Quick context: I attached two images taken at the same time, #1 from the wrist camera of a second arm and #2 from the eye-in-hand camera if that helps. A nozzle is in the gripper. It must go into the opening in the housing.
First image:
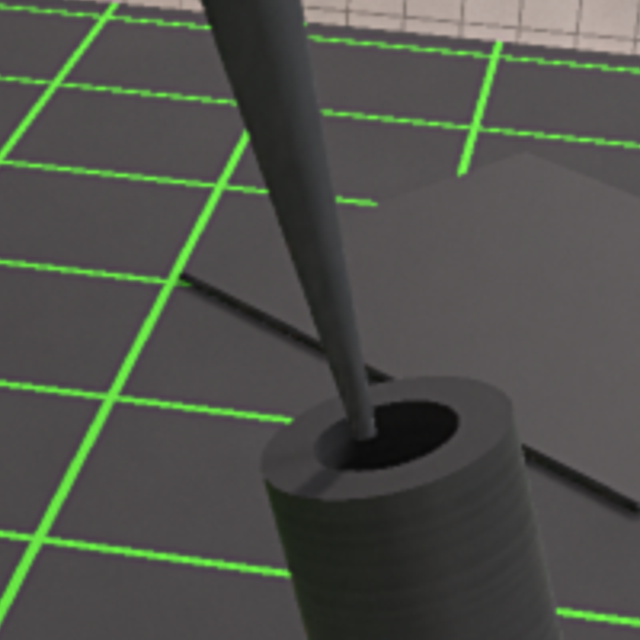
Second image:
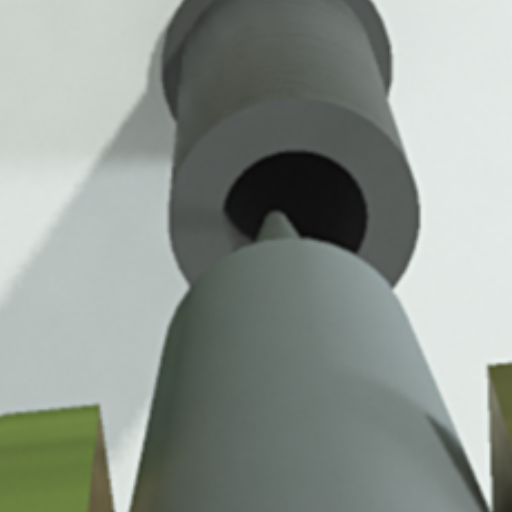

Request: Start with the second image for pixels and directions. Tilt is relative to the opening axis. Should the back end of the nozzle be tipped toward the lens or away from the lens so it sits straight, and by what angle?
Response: Away from the lens, 12°
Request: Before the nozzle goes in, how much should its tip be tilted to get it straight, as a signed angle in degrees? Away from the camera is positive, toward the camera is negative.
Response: -12°
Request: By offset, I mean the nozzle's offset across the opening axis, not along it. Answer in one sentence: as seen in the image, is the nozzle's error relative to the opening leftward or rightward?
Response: Its error is leftward.
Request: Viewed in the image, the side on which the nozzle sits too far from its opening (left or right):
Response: Left
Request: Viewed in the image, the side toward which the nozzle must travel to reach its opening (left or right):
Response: Right
